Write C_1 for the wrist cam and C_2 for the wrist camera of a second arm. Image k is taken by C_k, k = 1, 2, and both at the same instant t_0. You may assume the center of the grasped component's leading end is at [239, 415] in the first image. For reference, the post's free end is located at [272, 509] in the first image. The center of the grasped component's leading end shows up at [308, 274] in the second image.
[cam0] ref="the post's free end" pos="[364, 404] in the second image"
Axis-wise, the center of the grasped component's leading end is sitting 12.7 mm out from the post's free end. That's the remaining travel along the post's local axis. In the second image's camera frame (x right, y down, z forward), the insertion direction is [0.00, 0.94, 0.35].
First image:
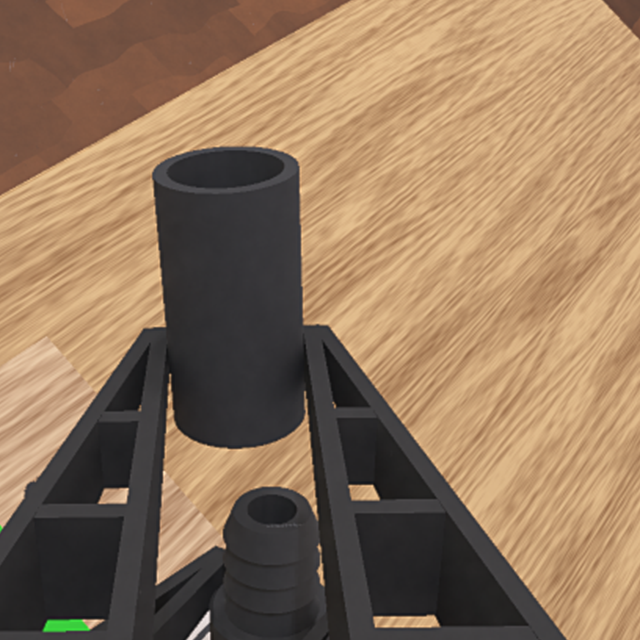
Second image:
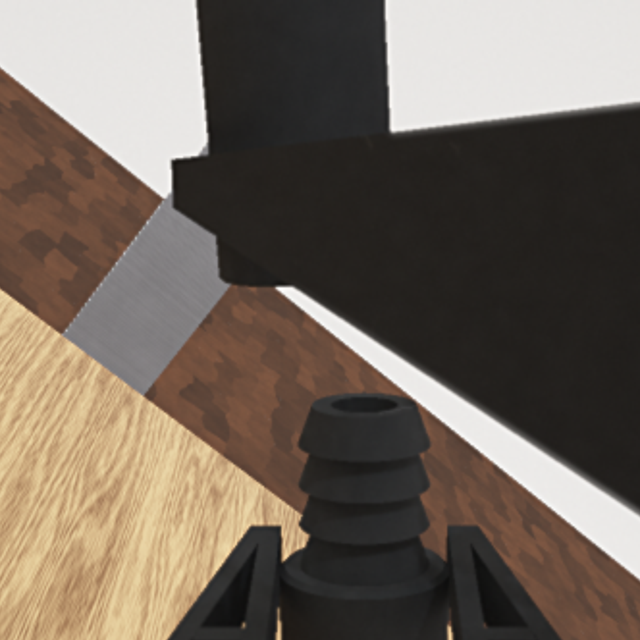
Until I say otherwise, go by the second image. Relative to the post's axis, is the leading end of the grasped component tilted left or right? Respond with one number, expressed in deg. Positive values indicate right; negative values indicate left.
3.0
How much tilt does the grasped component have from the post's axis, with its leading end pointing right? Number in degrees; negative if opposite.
3.0
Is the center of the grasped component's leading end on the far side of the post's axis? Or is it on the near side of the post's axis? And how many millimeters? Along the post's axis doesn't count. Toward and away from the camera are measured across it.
Far side, 0.6 mm
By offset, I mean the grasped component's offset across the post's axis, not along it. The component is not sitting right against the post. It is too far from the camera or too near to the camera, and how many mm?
Too far from the camera, by 0.6 mm.
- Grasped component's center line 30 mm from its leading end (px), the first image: [227, 196]
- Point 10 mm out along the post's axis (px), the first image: [272, 447]
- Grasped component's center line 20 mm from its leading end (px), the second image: [293, 54]
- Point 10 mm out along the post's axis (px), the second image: [364, 303]
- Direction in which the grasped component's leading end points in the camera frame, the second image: [0.05, 0.94, 0.34]
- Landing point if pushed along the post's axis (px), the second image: [309, 403]
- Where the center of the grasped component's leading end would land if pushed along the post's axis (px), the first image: [240, 493]
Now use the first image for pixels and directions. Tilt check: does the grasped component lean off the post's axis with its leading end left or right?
Right
